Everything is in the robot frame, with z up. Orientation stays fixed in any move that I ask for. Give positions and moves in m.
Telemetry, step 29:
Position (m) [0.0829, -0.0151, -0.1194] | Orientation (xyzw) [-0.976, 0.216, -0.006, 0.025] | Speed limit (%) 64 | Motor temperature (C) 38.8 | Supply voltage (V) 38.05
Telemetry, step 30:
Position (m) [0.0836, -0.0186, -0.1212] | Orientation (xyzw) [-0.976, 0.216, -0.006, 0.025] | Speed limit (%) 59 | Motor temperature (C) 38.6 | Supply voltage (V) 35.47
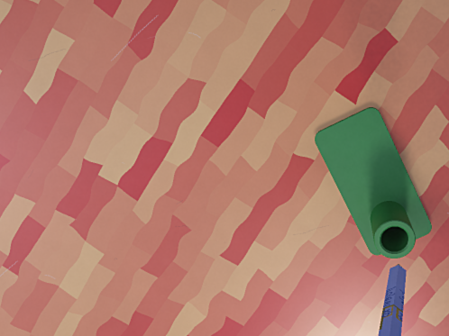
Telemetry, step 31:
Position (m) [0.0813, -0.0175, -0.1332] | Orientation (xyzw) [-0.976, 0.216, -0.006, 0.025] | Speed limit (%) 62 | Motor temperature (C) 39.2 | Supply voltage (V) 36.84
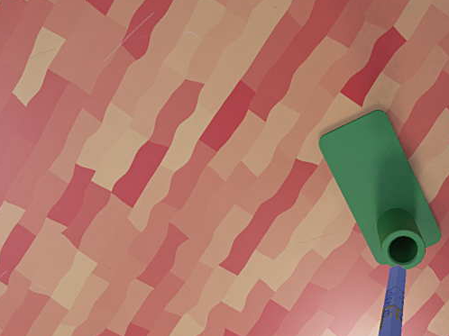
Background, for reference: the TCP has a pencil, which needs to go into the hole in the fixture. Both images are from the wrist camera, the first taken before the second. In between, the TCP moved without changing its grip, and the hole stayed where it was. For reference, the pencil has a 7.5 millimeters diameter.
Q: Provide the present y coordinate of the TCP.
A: -0.0175 m
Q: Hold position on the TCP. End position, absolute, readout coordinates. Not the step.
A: [0.0813, -0.0175, -0.1332]
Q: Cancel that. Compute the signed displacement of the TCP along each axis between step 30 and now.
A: [-0.0023, 0.0011, -0.0120]
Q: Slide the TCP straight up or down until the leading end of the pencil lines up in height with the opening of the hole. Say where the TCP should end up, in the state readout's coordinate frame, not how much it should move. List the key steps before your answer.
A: Now at [0.0813, -0.0175, -0.1332]
Move by [0.0000, 0.0000, -0.0123]
x: 0.0813 + 0.0000 = 0.0813
y: -0.0175 + 0.0000 = -0.0175
z: -0.1332 - 0.0123 = -0.1455
Final answer: [0.0813, -0.0175, -0.1455]
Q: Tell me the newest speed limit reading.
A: 62%
